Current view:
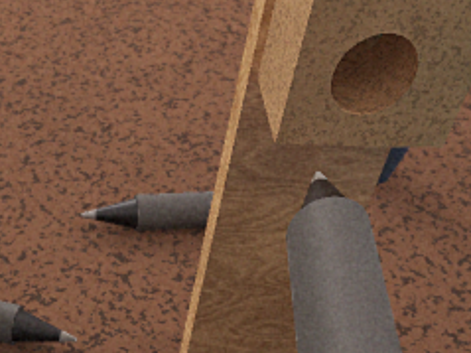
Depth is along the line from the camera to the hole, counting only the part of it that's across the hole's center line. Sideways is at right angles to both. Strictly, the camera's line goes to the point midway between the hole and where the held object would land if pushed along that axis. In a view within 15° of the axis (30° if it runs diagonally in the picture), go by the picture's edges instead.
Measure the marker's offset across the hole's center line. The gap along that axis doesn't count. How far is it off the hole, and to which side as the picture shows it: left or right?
17 mm to the left
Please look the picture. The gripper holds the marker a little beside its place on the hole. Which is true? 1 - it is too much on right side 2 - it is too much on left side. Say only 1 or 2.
2
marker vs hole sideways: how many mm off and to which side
17 mm, left
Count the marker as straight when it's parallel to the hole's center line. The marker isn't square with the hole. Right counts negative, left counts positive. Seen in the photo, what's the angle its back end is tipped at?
3°
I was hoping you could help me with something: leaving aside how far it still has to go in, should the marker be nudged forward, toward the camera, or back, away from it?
forward
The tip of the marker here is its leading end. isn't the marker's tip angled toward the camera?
no
